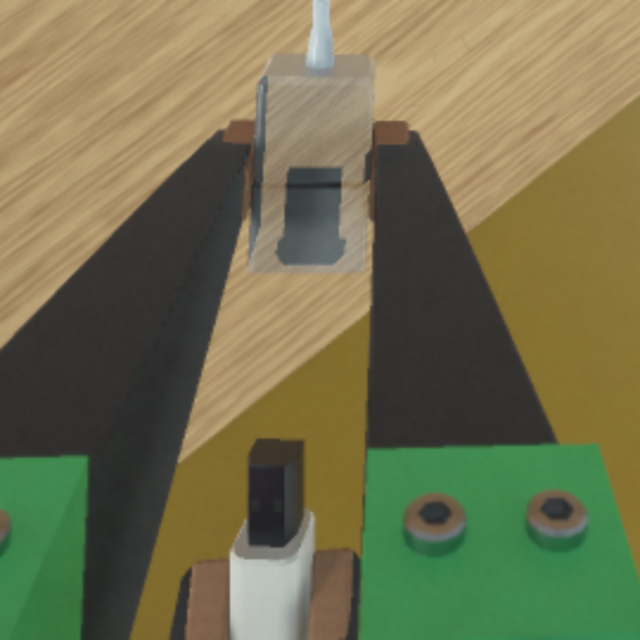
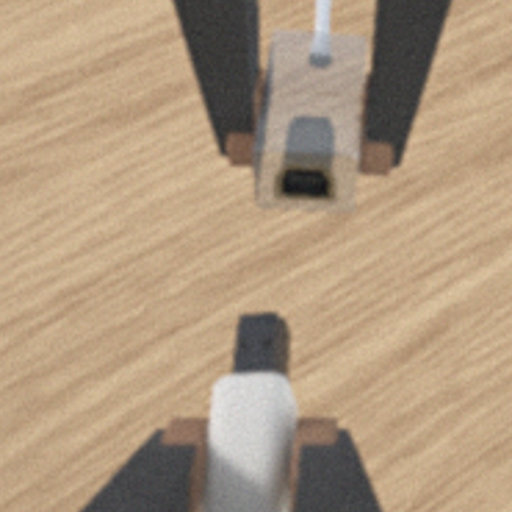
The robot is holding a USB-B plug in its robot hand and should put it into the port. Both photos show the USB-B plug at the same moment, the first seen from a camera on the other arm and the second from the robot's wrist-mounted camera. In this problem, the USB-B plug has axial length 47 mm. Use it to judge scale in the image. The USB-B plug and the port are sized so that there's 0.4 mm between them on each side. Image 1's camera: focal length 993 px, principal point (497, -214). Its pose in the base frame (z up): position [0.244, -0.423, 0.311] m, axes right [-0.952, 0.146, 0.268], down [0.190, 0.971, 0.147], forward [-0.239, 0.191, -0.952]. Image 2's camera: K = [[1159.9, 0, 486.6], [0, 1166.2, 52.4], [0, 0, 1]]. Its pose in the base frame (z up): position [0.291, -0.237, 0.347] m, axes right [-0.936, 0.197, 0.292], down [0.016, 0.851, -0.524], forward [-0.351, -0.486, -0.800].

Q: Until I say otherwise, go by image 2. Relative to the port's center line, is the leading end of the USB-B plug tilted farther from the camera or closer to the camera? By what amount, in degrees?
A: farther, 2°

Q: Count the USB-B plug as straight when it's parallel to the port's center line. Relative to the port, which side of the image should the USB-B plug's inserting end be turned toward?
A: Right

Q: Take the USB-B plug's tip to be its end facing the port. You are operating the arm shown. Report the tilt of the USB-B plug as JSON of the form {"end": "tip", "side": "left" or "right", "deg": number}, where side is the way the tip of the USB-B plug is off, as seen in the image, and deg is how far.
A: {"end": "tip", "side": "left", "deg": 3}

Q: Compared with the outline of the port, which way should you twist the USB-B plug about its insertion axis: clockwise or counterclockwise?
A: Twist it clockwise.

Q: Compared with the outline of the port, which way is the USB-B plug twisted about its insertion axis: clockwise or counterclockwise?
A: It's twisted counterclockwise.
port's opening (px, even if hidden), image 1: (310, 250)
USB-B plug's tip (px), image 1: (273, 451)
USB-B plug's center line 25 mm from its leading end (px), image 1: (272, 618)
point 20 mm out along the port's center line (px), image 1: (304, 377)
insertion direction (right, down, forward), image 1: [0.04, -1.00, 0.05]
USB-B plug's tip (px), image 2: (262, 324)
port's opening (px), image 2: (305, 182)
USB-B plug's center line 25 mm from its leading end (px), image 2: (249, 478)
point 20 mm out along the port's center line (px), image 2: (293, 280)
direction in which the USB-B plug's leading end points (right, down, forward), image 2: [-0.06, -0.71, 0.70]
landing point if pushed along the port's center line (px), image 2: (282, 172)
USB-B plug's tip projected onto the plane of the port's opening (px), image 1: (283, 257)

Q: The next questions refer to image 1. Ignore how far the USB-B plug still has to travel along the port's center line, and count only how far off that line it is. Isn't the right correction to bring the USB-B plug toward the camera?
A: No

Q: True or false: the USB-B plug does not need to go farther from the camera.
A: False
